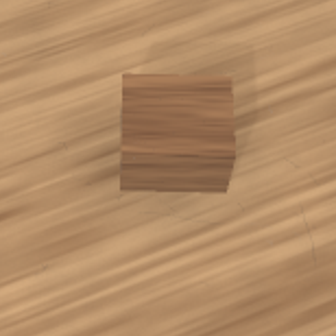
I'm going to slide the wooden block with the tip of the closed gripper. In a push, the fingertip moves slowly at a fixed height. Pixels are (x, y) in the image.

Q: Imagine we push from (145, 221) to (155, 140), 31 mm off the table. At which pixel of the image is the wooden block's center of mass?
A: (175, 133)

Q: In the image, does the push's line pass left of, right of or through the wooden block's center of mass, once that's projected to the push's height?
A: Left of it

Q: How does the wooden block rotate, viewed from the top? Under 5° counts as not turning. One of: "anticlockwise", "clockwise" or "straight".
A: clockwise
